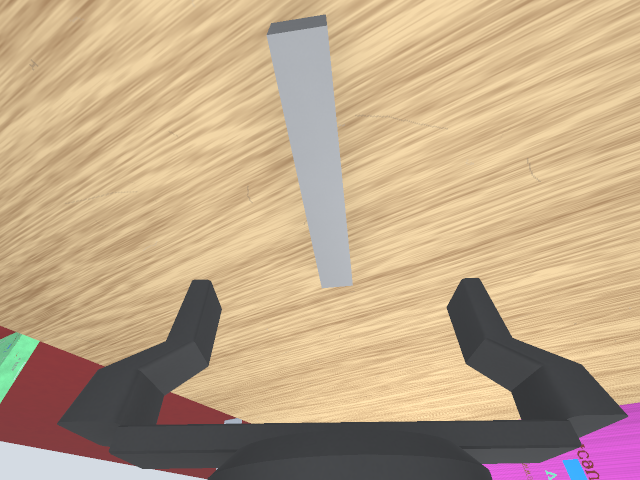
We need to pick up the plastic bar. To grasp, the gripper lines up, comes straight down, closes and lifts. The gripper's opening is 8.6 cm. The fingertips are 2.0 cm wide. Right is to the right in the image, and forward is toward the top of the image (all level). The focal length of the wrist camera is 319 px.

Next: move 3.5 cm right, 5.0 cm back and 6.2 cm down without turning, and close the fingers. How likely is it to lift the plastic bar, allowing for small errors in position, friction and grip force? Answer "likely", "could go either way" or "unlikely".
could go either way

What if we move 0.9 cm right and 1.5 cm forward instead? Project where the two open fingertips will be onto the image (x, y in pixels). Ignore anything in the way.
(235, 270) and (494, 268)

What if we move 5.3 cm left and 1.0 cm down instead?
(83, 275) and (308, 274)

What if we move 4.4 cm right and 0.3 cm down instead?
(336, 287) and (566, 285)

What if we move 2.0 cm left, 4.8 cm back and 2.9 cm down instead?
(211, 302) and (373, 301)
